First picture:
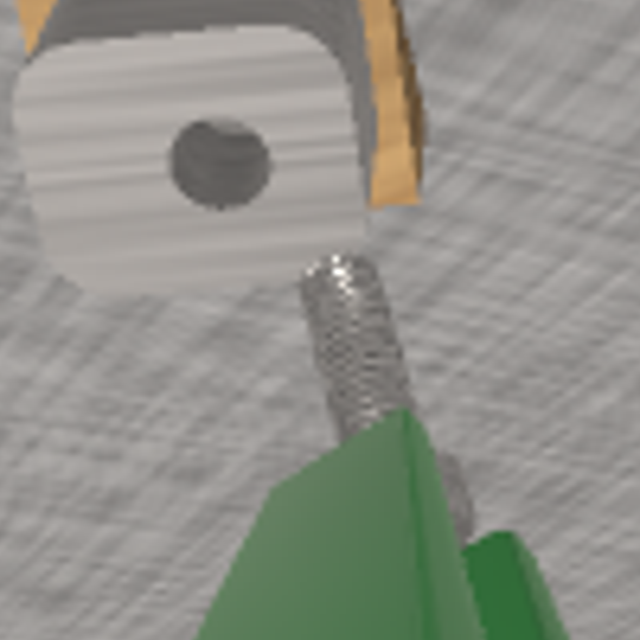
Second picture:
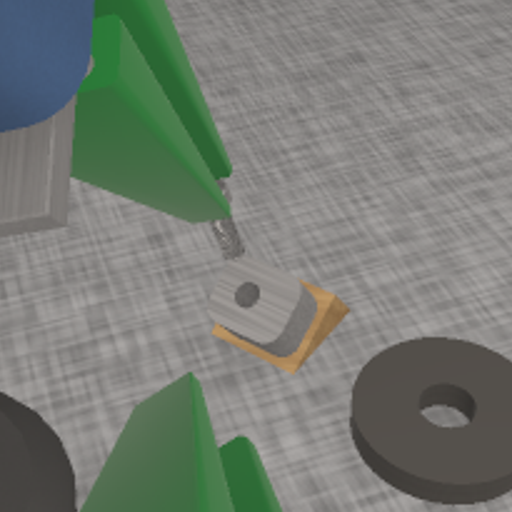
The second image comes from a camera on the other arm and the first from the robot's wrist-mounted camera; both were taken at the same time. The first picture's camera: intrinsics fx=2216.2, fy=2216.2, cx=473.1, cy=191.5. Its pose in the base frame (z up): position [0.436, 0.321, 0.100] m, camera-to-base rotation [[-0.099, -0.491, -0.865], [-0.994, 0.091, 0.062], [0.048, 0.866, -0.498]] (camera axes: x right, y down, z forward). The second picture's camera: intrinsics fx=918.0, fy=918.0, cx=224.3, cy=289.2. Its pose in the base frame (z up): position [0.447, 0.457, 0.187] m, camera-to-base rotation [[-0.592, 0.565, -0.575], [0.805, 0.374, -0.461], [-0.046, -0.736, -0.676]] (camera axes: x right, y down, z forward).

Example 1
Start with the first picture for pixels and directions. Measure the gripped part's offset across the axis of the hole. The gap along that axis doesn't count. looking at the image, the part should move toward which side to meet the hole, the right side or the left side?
the left side
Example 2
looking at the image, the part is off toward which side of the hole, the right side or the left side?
the right side
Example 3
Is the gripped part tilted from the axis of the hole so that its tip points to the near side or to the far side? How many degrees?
21 degrees to the near side
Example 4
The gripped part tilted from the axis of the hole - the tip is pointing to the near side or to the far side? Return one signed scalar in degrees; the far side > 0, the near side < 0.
-21
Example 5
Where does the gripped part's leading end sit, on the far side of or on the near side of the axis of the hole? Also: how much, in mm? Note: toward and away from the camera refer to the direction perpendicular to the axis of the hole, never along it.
5.3 mm to the far side
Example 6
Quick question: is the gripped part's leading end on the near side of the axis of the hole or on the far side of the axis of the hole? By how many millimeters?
5.3 mm to the far side
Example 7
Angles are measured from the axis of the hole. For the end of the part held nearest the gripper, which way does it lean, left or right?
right
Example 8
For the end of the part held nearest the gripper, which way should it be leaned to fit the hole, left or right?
left
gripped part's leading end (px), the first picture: (337, 278)
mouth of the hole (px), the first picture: (219, 164)
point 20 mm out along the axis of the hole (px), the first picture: (182, 305)
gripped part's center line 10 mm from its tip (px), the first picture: (369, 393)
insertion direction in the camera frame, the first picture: [0.01, -0.45, 0.89]
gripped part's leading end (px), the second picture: (234, 254)
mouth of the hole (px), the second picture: (247, 295)
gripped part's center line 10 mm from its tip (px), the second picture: (223, 225)
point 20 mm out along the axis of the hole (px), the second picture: (220, 271)
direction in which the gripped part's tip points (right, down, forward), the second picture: [0.29, 0.73, 0.62]
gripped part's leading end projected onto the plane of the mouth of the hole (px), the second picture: (238, 258)
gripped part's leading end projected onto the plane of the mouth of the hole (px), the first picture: (341, 255)
